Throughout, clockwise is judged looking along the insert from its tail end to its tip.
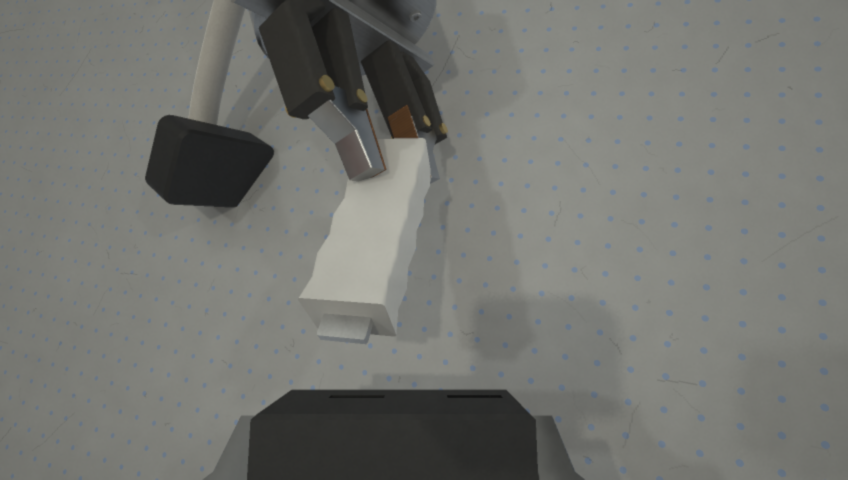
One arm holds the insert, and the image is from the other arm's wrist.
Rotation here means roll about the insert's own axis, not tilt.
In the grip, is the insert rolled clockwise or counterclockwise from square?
counterclockwise
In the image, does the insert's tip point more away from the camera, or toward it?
toward
